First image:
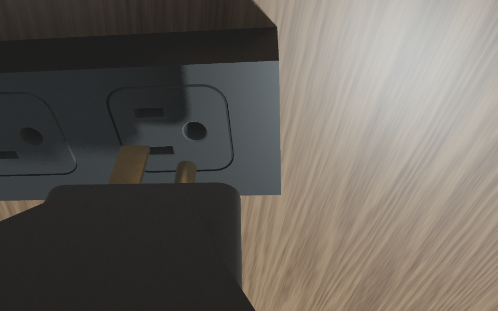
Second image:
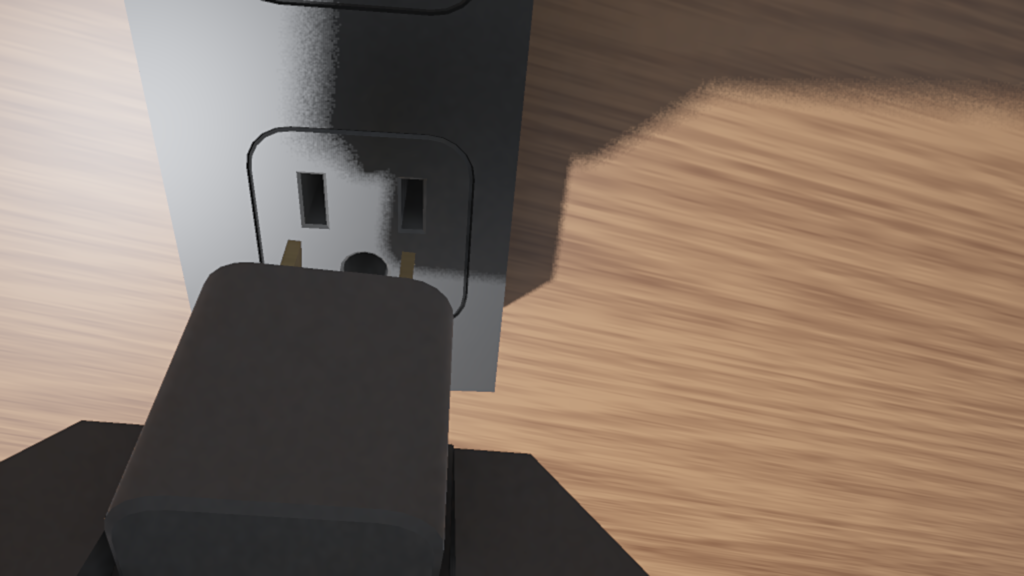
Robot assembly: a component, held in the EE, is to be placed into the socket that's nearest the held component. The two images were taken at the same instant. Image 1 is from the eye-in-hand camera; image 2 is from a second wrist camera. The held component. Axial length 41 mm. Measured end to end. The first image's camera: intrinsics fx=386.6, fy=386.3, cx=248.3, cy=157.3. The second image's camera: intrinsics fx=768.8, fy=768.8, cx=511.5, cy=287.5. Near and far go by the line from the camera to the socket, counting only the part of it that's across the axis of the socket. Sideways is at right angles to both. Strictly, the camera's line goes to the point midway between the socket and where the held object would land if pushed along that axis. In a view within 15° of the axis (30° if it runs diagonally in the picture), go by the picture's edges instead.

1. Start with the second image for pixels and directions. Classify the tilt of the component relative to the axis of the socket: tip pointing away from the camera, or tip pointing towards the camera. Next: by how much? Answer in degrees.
Towards, 4°
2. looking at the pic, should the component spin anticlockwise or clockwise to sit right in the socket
anticlockwise
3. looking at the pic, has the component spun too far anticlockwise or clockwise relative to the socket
clockwise
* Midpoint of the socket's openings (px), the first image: (173, 132)
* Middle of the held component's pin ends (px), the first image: (162, 167)
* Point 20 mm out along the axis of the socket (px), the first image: (157, 185)
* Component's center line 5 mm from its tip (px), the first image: (159, 181)
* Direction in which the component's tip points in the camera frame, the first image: [-0.03, -0.65, 0.76]
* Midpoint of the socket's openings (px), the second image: (364, 236)
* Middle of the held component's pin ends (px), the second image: (351, 298)
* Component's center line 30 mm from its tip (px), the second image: (308, 518)
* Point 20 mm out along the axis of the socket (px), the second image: (344, 333)
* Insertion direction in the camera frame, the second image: [-0.04, -0.61, 0.79]
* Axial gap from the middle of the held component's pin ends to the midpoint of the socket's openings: 13.6 mm
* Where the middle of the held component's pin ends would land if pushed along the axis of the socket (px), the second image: (364, 235)
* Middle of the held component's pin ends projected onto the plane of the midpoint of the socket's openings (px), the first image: (172, 132)
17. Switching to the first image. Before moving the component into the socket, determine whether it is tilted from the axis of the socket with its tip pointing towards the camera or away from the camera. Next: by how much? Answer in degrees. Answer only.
Away, 1°
